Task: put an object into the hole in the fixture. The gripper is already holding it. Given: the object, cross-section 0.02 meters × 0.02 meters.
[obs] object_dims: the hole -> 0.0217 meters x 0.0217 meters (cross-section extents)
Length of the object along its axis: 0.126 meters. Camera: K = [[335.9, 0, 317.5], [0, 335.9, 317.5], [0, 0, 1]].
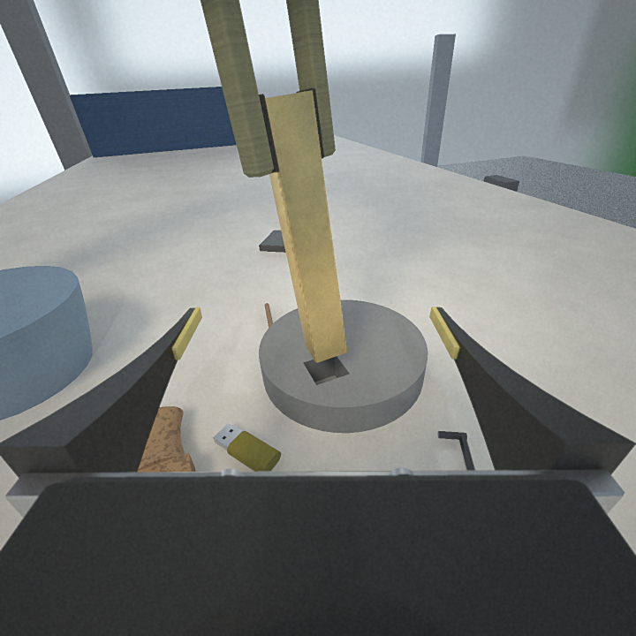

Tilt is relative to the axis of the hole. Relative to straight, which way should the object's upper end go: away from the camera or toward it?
Its upper end should go toward the camera.

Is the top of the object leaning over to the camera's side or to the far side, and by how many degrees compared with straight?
To the far side, 2.6 degrees.

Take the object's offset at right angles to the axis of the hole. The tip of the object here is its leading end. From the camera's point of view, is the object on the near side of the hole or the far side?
The far side.

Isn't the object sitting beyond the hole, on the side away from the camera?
Yes

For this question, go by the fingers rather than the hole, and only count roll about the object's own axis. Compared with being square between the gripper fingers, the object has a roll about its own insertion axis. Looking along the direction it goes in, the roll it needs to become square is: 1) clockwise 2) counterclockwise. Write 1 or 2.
2

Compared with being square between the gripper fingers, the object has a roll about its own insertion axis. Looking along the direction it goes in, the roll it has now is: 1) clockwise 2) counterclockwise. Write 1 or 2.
1

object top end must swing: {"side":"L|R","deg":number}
{"side":"R","deg":5.9}

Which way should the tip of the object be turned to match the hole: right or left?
Left

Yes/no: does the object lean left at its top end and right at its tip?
yes
